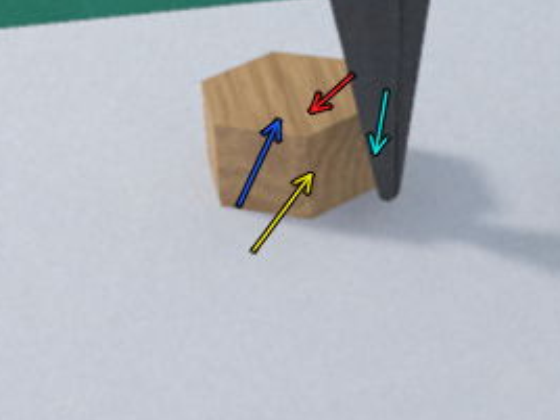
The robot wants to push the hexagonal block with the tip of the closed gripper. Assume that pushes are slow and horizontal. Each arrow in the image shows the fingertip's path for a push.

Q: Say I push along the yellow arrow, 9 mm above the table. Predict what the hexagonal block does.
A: It slides, and turns counterclockwise by about 20° (seen from above).
